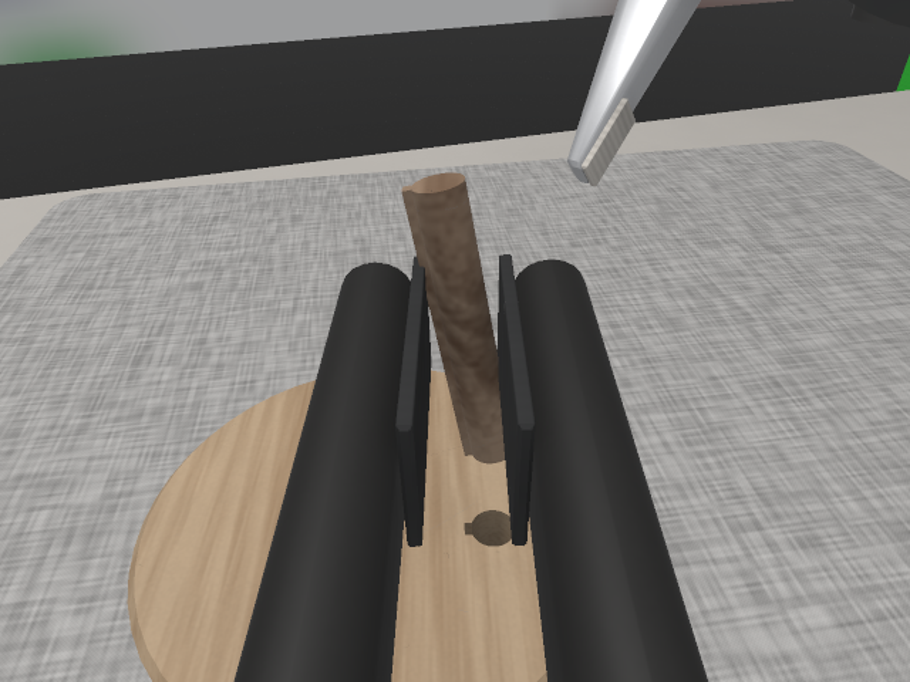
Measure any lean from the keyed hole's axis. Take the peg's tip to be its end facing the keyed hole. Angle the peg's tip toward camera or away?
away
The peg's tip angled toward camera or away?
toward
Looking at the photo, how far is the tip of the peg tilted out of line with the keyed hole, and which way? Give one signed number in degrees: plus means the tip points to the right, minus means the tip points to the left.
10°
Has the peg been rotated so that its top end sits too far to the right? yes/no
no
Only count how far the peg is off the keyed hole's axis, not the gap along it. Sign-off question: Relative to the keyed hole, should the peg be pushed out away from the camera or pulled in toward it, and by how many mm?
In toward the camera, 3 mm
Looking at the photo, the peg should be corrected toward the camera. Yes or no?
Yes
